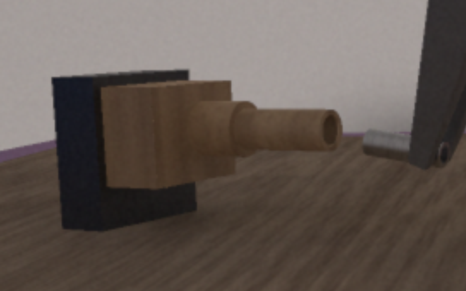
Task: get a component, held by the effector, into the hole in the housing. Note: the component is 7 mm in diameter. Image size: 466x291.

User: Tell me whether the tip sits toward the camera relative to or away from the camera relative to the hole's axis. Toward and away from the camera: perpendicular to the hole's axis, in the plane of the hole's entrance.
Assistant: away

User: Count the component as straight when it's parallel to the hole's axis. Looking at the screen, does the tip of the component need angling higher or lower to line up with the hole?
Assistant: Lower

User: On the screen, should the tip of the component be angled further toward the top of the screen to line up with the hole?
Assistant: No

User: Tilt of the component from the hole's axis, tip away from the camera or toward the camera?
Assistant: toward

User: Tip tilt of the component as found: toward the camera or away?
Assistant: As found, the tip is tilted 3.6° toward the camera.

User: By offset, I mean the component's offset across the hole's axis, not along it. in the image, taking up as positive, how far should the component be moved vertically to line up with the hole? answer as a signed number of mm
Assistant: +2.8 mm

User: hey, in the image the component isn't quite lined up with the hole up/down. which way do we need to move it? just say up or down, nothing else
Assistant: up

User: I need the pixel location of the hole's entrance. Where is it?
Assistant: (331, 130)

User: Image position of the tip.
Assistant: (369, 141)

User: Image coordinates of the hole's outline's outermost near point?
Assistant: (323, 130)

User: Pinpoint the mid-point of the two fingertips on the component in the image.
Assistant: (427, 164)

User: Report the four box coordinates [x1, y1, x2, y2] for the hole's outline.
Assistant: [323, 116, 338, 144]

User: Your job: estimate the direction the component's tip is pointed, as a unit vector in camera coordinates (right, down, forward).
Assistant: [-0.90, -0.17, 0.39]

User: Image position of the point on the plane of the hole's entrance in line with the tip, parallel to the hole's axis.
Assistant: (344, 141)
